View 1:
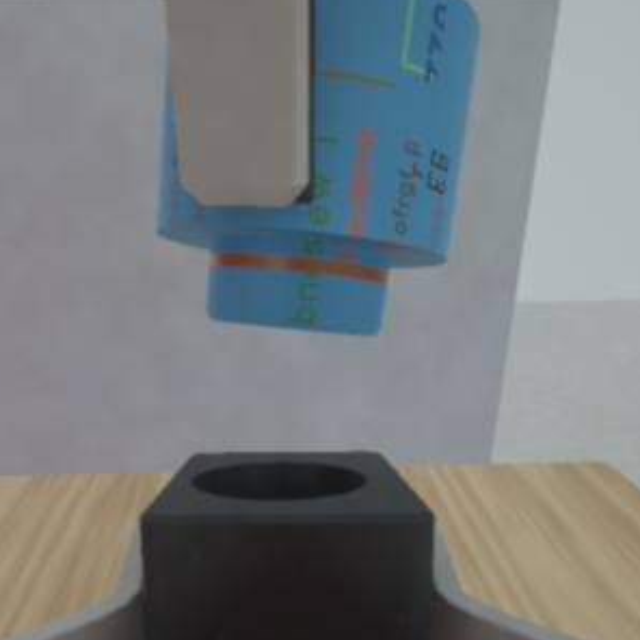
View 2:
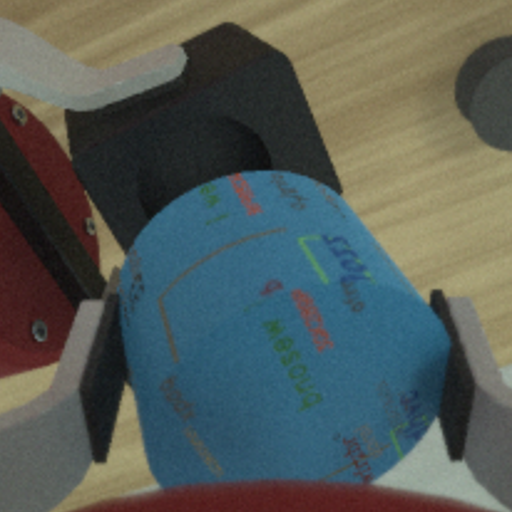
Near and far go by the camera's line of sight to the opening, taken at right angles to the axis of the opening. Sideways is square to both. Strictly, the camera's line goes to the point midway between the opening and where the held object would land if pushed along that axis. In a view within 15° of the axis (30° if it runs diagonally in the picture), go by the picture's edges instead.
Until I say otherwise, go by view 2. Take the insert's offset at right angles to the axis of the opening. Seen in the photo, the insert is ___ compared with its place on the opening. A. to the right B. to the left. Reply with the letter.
B

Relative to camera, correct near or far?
Near

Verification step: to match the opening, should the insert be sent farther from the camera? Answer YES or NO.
NO

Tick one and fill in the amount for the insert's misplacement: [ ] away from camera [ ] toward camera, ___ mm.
Away from camera, 2 mm

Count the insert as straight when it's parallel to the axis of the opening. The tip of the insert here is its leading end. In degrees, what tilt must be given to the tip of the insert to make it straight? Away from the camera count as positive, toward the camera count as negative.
+6°

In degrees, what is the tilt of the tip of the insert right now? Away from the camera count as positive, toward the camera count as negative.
-6°

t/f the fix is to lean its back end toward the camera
true
